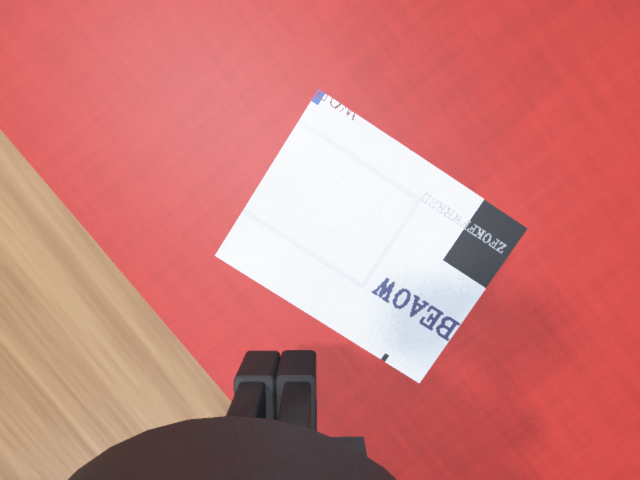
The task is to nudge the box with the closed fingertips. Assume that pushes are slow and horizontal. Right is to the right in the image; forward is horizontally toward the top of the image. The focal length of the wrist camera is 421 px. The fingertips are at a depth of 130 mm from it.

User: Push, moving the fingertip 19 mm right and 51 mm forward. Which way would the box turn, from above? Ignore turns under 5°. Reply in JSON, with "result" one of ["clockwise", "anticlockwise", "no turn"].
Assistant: {"result": "clockwise"}

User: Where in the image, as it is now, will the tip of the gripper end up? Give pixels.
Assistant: (345, 226)

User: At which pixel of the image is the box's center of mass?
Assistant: (359, 231)

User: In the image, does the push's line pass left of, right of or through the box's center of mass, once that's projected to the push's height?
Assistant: Left of it

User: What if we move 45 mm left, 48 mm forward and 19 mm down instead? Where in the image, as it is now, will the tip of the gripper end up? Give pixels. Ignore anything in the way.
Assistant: (152, 230)
